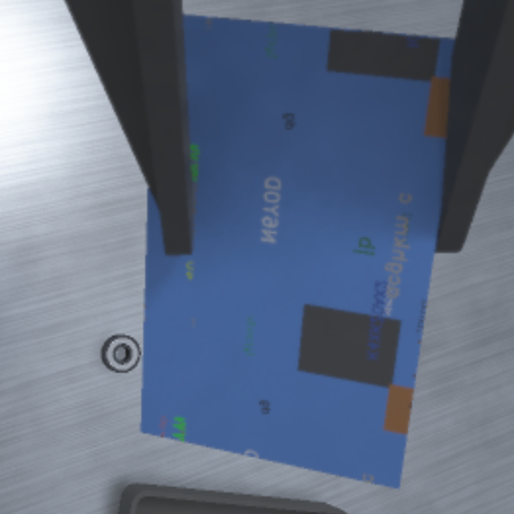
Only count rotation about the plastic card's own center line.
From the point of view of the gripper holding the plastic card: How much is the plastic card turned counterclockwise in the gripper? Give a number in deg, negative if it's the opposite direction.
-17
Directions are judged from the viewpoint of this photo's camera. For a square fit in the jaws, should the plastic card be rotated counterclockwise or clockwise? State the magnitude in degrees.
counterclockwise, 17 deg
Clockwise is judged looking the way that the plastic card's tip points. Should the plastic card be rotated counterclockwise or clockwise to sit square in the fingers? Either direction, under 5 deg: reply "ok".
counterclockwise
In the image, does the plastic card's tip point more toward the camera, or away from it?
away
